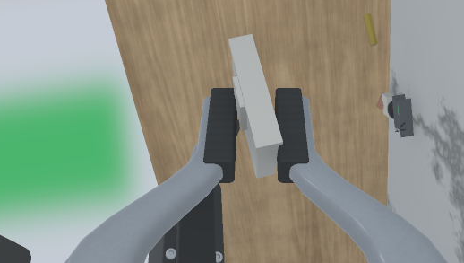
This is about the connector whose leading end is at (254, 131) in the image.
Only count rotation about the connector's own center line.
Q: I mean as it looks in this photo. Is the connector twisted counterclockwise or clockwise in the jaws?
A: Counterclockwise
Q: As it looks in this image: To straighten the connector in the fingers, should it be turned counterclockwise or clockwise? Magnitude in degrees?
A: 14 deg clockwise
